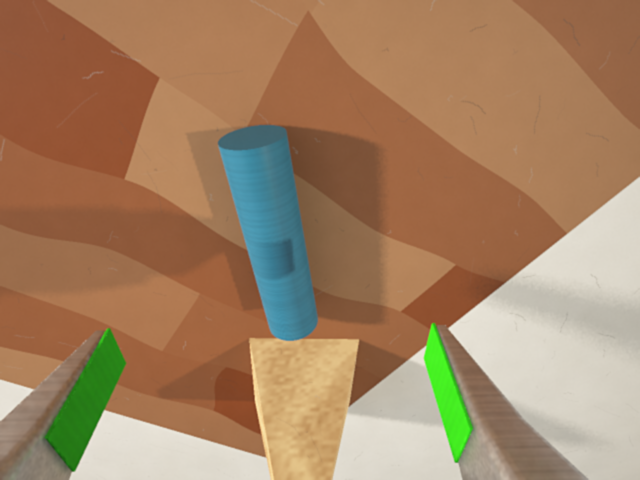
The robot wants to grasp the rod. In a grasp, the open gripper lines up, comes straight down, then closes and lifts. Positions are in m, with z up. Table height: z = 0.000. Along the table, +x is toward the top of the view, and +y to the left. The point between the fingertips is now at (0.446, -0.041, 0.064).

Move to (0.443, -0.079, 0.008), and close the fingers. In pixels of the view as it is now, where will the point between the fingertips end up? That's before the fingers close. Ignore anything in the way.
(386, 230)

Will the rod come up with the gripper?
No.

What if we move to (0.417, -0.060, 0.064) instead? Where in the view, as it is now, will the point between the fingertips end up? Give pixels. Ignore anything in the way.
(346, 406)

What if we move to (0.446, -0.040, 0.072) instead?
(269, 369)

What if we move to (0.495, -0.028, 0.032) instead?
(221, 115)

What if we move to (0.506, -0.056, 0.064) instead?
(342, 102)
